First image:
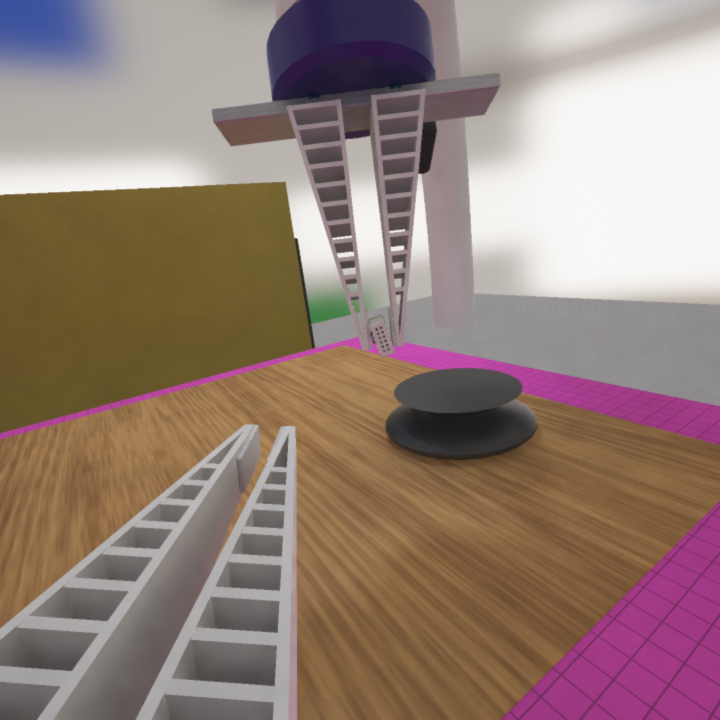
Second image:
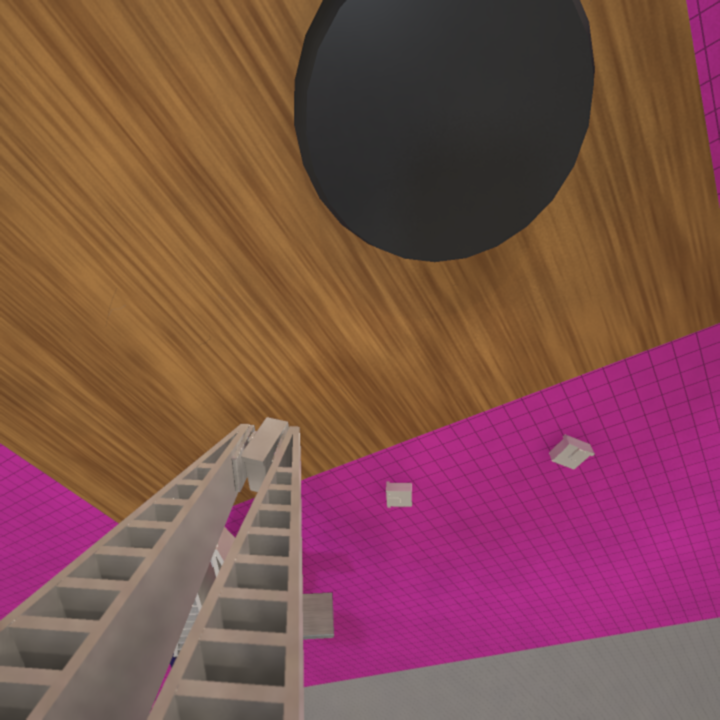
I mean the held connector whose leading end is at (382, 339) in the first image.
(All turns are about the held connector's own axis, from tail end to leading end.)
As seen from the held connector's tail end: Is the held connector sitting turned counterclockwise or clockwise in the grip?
Clockwise

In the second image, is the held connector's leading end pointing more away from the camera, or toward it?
Away
